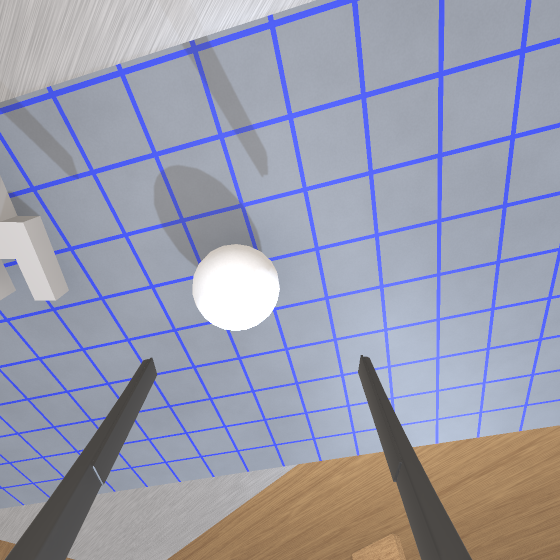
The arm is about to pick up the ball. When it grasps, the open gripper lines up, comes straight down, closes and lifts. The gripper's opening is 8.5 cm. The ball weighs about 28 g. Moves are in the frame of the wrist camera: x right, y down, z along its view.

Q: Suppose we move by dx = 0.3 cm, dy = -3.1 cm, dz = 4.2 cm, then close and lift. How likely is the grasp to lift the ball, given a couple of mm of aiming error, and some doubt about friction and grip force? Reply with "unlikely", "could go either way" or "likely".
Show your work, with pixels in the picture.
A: Open fingertips: (192, 289) and (343, 287)
Their height above the table: 1.2 cm
Way in: clear.
The fingers overlap it by 3.2 cm from their tips.
Width at the pads: 4.3 cm
Once gripped, the pads press on it about 10° from head-on.
Weight: about 28 g
Center of mass: (236, 287), 0.6 cm horizontally from the middle of where it's gripped
The pads can hold that.
Answer: likely

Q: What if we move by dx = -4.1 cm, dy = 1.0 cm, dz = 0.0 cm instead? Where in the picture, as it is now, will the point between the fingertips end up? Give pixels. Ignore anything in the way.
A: (159, 389)

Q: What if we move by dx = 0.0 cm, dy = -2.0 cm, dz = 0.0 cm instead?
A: (257, 315)

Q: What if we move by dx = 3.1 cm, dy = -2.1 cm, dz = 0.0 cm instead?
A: (332, 315)
